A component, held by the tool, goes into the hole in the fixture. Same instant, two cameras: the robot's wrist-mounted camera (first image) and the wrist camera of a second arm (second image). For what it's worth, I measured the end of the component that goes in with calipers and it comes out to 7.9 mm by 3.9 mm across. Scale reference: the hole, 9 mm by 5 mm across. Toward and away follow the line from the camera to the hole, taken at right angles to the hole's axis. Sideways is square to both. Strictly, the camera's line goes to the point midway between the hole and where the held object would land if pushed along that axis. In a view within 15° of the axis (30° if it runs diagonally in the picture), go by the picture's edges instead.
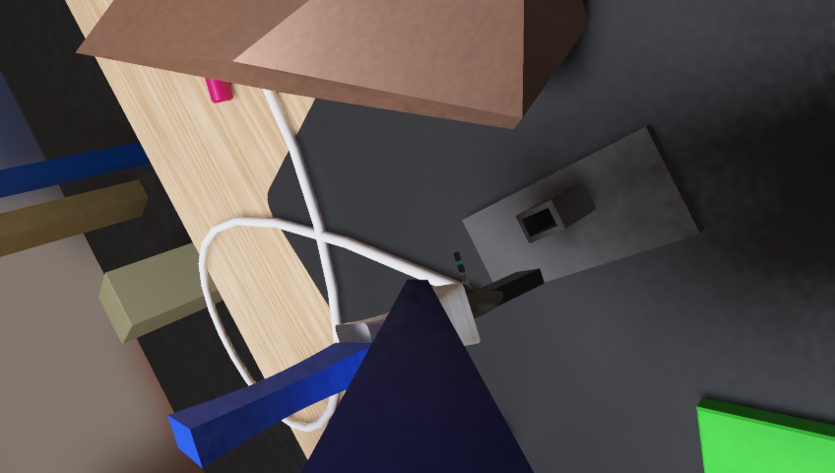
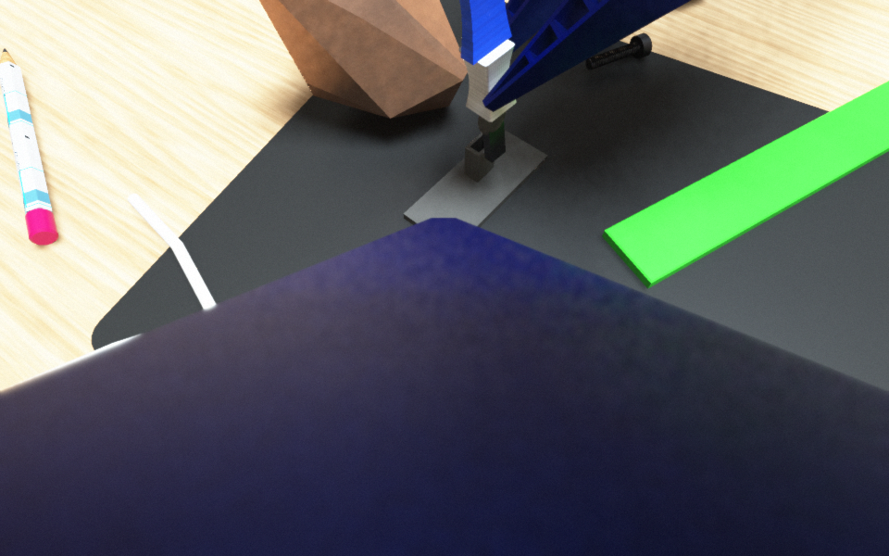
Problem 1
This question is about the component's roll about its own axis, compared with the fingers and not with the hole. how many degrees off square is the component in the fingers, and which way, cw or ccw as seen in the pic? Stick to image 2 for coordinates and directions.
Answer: 28° ccw

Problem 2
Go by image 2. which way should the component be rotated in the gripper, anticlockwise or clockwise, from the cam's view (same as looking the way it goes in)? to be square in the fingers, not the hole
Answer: clockwise

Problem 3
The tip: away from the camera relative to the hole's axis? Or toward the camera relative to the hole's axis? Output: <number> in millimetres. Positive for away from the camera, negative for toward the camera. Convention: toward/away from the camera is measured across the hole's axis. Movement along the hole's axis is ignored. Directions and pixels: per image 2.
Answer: -11.0

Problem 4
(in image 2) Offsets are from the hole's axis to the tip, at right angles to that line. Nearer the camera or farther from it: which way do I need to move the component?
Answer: Farther from it.

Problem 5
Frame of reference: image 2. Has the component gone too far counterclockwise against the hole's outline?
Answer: No

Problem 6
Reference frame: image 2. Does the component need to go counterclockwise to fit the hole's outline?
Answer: Yes

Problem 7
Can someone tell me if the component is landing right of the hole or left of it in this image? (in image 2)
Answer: It's landing right of it.
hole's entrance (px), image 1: (538, 222)
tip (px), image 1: (530, 277)
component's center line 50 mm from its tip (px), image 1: (365, 354)
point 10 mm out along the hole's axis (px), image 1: (516, 235)
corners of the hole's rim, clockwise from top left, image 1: (521, 219), (548, 207), (557, 225), (530, 237)
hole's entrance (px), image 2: (481, 143)
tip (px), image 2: (495, 155)
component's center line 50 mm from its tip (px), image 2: (486, 50)
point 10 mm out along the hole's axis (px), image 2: (482, 125)
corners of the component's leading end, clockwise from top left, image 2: (484, 158), (498, 147), (505, 152), (491, 163)
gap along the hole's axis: 5.5 mm
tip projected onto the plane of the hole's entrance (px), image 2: (494, 164)
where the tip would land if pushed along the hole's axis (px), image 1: (542, 269)

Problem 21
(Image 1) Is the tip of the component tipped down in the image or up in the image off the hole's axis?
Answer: down

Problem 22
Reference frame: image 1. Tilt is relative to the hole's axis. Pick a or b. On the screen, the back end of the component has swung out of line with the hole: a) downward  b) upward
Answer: b

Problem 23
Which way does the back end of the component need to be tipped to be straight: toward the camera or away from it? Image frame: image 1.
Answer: The back end needs to be tipped toward the camera.

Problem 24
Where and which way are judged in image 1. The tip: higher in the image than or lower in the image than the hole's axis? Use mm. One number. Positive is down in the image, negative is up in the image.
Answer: 10.3
